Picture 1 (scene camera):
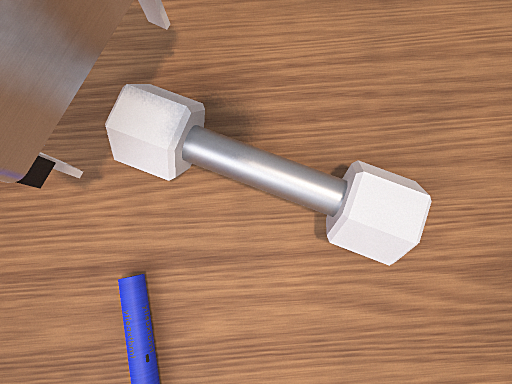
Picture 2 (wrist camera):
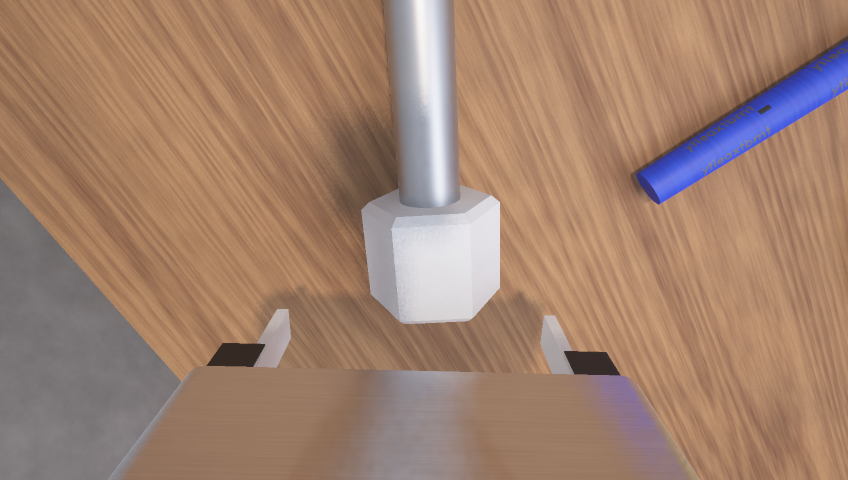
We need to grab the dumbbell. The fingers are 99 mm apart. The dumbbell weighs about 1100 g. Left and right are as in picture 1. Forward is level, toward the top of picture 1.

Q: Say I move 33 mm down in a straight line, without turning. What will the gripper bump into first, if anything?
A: Nothing
